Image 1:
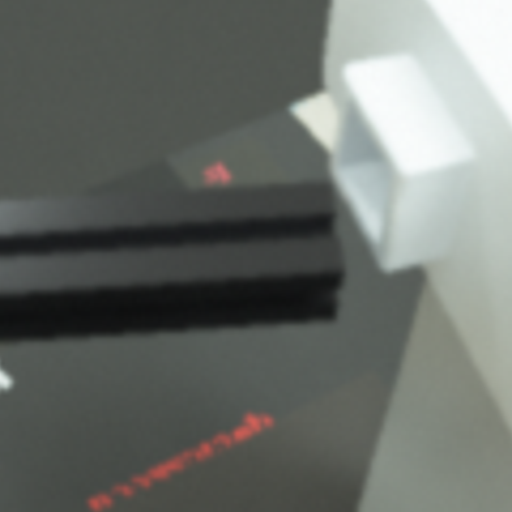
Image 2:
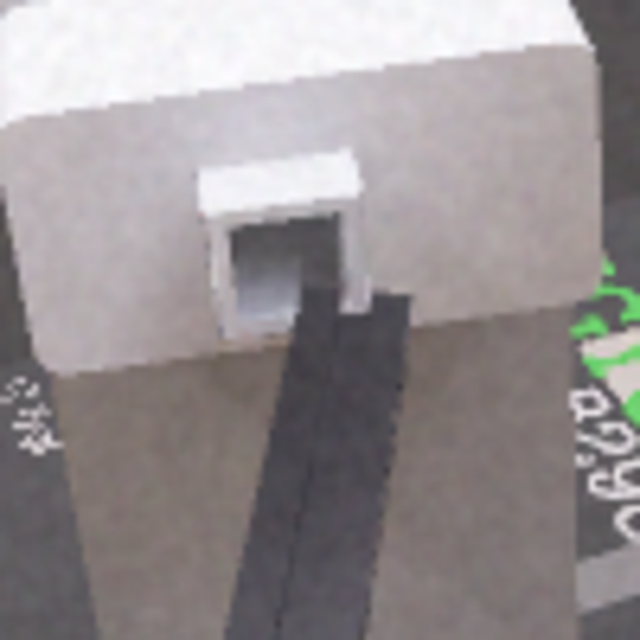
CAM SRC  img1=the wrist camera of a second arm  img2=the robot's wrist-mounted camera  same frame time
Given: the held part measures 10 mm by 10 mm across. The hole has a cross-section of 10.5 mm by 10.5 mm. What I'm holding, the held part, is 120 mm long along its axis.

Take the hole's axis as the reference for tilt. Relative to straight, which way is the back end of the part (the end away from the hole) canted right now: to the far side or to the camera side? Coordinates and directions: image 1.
Far side
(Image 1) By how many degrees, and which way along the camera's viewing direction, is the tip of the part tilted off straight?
10° toward the camera
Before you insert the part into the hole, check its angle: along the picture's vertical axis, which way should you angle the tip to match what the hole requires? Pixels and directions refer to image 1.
Up
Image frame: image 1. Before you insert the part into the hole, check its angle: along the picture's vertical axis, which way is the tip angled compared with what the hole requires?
Down
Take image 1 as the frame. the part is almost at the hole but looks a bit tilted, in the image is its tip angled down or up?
its tip is angled down.
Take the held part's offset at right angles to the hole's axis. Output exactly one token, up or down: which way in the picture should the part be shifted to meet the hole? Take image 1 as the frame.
up
